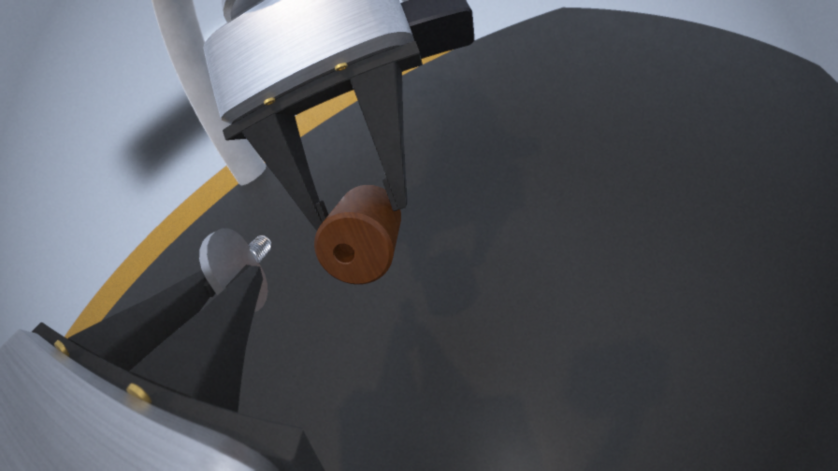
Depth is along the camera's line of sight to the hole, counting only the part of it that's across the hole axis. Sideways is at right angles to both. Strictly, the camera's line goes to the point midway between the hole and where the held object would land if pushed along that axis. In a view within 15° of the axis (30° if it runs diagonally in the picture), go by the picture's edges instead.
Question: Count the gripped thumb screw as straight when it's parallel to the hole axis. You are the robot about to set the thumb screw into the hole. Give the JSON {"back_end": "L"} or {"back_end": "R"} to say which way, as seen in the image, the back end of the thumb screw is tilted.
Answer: {"back_end": "L"}
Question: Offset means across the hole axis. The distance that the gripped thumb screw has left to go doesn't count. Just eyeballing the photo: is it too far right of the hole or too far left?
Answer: It's too far left.
